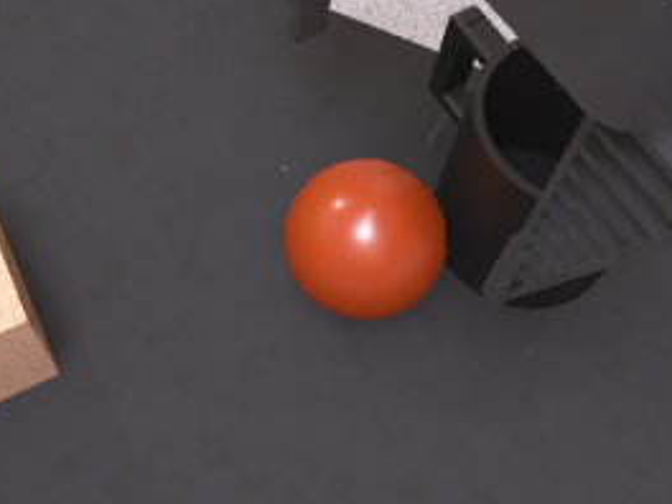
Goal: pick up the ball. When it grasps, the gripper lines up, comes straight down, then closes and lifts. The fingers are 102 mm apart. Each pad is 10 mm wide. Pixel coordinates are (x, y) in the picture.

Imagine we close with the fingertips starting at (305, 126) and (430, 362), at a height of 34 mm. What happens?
It's held firmly, and lifts cleanly.
